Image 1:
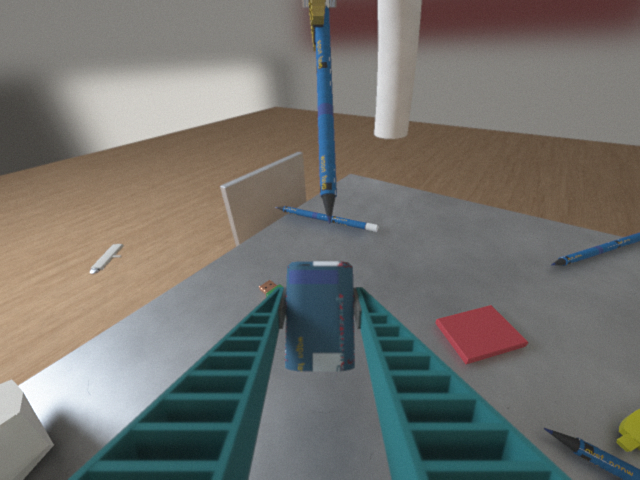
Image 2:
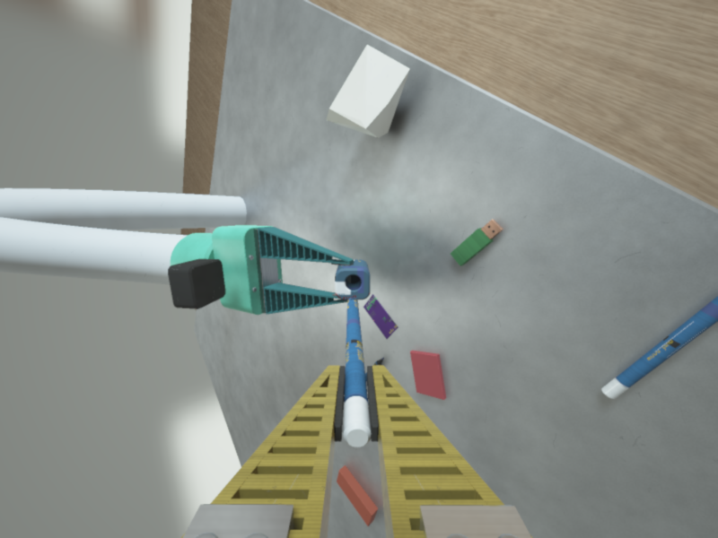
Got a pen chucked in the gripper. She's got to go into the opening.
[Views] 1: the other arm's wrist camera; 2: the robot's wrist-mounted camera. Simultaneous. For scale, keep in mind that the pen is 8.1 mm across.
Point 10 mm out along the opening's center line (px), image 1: [316, 243]
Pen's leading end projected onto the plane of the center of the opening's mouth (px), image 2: [352, 290]
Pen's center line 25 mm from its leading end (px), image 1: [327, 174]
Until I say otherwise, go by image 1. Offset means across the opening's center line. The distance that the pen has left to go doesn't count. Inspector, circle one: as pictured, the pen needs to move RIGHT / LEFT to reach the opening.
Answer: Left
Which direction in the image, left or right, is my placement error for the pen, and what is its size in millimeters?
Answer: Right, 6.3 mm
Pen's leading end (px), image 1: [329, 223]
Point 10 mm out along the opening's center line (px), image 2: [353, 286]
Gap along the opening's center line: 19.2 mm
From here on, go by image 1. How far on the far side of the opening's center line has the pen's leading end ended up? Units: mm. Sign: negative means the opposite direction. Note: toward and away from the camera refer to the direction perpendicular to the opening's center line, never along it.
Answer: -0.4
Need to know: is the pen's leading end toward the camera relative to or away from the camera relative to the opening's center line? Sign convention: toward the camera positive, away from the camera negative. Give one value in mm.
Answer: +0.4
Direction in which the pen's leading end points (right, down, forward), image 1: [0.03, 0.98, -0.20]
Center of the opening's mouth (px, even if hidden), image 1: [316, 264]
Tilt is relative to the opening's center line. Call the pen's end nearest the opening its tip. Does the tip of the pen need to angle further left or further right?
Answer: Further left
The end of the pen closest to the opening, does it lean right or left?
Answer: It leans right.
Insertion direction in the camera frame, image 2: [0.01, -0.23, 0.97]
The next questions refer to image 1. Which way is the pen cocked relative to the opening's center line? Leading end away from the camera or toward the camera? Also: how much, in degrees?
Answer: 1 degree toward
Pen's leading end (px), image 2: [352, 297]
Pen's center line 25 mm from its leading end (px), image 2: [352, 307]
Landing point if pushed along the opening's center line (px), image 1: [329, 264]
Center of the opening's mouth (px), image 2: [353, 282]
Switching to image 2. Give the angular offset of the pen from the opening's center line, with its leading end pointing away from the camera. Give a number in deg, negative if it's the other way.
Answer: +2
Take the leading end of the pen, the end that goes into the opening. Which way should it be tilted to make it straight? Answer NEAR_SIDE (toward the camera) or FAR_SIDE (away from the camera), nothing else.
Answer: NEAR_SIDE
